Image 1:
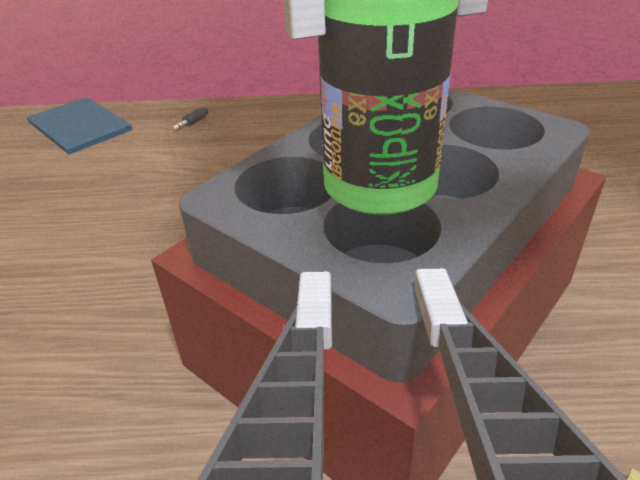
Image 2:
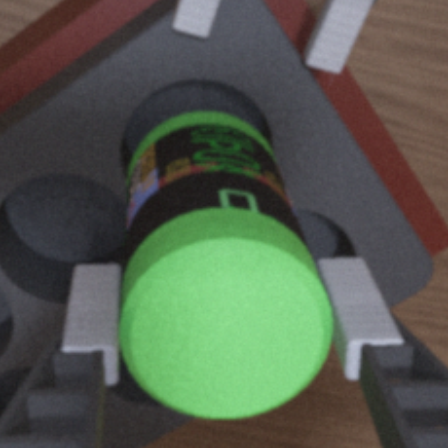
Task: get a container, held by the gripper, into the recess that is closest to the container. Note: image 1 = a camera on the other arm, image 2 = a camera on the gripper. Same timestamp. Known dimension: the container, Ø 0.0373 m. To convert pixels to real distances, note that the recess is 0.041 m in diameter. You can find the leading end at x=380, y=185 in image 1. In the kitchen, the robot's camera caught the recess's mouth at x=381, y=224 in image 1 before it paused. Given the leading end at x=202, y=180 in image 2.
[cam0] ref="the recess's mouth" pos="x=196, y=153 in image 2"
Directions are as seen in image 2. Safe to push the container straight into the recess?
Yes. It's lined up and straight, so push it straight in.
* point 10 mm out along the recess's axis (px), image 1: x=382, y=201
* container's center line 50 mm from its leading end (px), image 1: x=385, y=32
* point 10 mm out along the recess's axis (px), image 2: x=198, y=167
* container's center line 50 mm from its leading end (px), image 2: x=217, y=277
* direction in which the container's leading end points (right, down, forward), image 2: [0.01, -0.42, 0.91]
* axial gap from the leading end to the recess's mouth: 15.8 mm
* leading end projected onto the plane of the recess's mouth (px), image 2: x=199, y=157
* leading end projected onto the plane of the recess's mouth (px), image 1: x=378, y=223

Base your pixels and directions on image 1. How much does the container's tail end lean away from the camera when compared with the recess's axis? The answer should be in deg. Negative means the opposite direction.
0

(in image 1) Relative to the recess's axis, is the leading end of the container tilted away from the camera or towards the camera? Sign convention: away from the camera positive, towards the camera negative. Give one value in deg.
0
